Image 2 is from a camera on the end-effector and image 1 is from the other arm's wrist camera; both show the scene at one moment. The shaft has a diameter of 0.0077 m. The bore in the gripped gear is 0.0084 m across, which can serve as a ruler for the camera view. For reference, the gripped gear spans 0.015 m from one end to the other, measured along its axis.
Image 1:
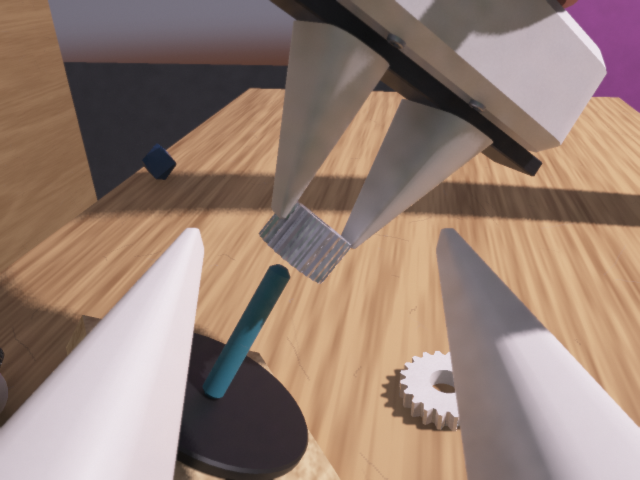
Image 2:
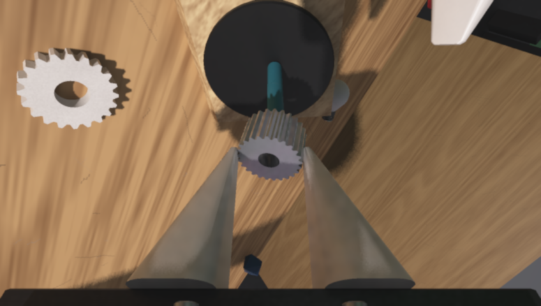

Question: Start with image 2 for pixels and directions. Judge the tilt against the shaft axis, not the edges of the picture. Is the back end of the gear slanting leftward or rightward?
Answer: It slants leftward.
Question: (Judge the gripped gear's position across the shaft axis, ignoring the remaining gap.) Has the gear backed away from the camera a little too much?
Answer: No
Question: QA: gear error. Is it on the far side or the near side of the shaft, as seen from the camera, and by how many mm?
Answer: Near side, 1.3 mm
